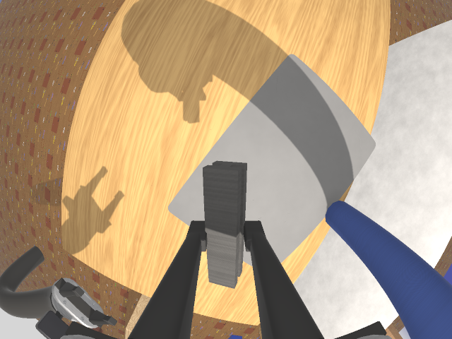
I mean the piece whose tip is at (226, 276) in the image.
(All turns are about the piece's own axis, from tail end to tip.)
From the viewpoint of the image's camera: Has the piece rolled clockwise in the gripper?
Yes
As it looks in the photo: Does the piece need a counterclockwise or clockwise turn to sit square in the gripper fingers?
Counterclockwise
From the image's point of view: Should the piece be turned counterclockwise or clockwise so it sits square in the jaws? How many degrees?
20 deg counterclockwise
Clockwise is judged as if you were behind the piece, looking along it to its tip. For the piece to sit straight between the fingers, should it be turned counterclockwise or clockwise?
Counterclockwise
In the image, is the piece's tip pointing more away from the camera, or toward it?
Away
